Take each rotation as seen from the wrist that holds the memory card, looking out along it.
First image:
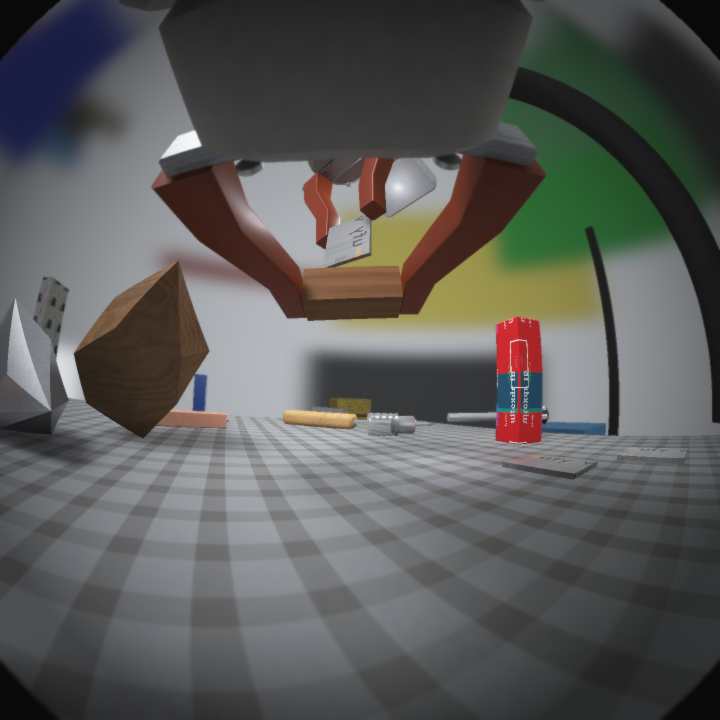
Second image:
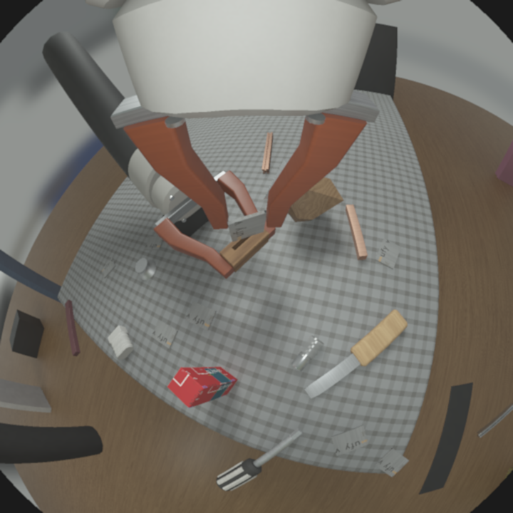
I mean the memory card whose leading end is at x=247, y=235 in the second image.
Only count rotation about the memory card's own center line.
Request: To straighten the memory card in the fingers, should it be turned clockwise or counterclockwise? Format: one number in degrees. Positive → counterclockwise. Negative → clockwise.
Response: -17.3
